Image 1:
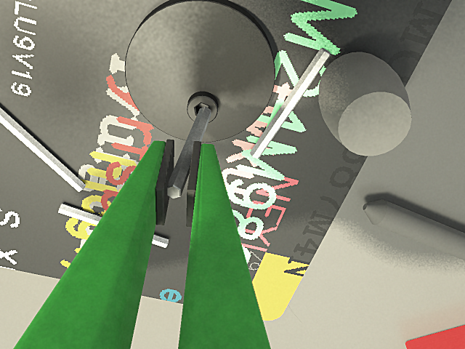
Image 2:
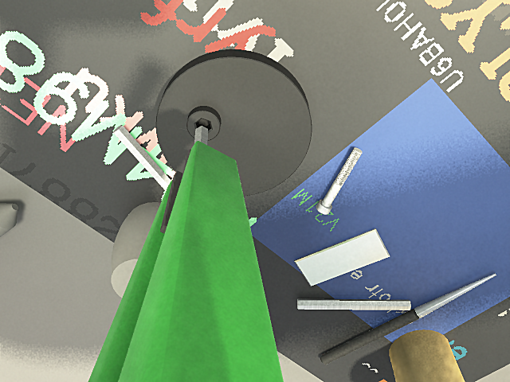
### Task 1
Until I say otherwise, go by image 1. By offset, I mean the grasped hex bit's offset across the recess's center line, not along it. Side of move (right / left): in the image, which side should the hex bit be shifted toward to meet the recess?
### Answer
Left
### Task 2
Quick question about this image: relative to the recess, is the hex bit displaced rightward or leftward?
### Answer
It's displaced rightward.
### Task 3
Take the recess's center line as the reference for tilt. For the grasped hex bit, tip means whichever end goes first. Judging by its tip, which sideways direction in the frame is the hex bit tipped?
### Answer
Right
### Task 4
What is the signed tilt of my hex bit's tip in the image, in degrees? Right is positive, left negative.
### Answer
7°
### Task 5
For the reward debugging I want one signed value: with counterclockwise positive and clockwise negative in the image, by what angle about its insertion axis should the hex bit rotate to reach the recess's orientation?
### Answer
11°
